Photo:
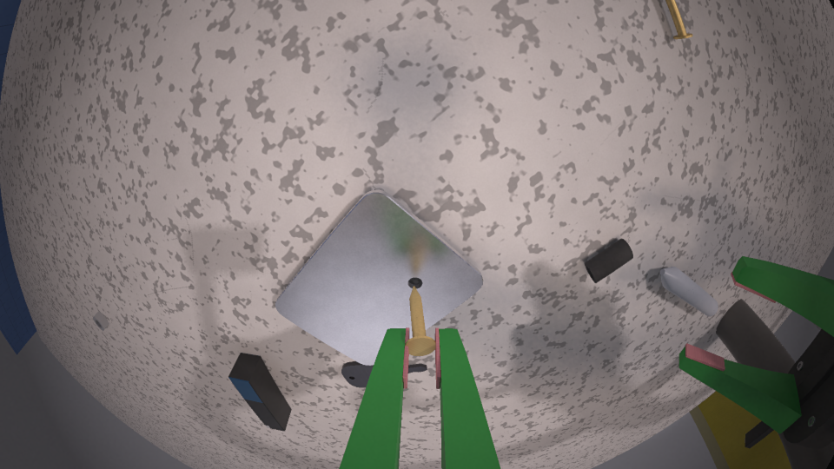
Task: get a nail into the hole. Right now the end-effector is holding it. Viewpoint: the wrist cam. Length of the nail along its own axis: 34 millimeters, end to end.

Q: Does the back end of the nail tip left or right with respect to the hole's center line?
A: Right
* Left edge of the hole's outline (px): [407, 283]
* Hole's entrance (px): [415, 283]
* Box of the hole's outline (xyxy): [407, 277, 422, 288]
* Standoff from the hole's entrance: 3.9 mm
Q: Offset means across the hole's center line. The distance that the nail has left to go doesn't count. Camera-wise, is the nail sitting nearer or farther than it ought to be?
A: nearer
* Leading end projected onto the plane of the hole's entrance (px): [414, 281]
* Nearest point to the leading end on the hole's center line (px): [415, 288]
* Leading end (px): [414, 286]
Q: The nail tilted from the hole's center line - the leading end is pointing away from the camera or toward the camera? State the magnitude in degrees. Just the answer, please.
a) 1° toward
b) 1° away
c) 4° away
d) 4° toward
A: d
